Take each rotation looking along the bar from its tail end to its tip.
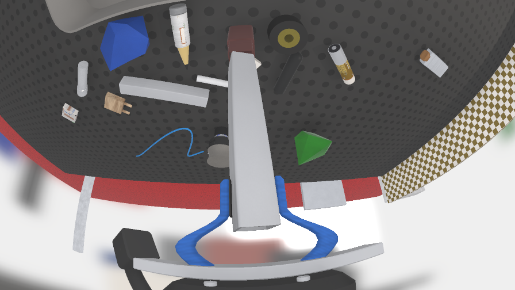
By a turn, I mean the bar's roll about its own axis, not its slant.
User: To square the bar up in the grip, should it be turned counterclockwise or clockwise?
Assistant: Counterclockwise

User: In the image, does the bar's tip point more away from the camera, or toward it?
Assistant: Away
